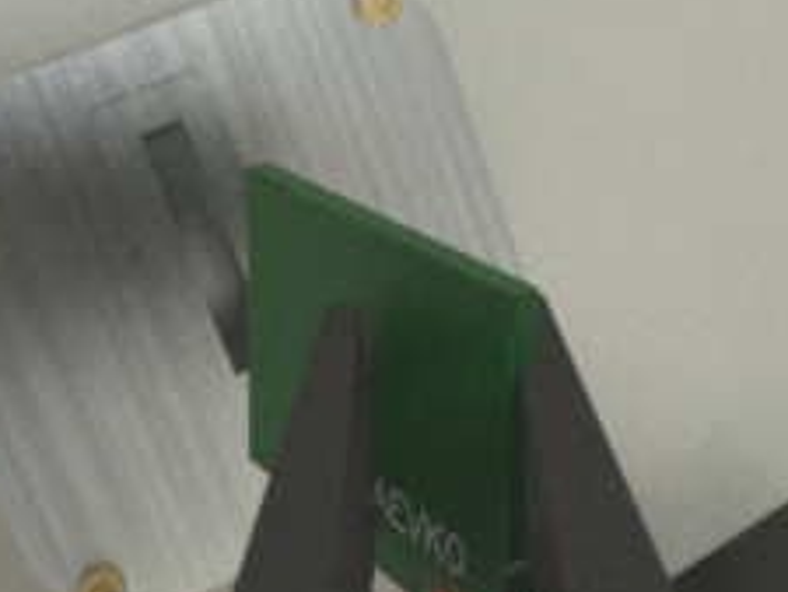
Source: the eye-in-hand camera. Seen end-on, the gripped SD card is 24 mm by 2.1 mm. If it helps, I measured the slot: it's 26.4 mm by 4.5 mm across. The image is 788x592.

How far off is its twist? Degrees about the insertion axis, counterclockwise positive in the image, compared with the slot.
-17.8

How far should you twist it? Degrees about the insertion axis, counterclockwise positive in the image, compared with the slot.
+17.8

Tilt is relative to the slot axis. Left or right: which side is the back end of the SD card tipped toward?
Right

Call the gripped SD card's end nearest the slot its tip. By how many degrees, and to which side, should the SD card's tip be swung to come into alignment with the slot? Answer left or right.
18.1 degrees, right

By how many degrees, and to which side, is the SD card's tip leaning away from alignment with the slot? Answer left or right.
18.1 degrees, left

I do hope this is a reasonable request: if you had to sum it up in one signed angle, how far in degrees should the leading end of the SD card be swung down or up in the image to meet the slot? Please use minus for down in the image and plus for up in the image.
-6.1°

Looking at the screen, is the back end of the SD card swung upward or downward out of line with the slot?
downward

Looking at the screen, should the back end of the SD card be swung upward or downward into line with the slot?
upward

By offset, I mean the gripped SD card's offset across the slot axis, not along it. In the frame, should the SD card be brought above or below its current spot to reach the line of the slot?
Below
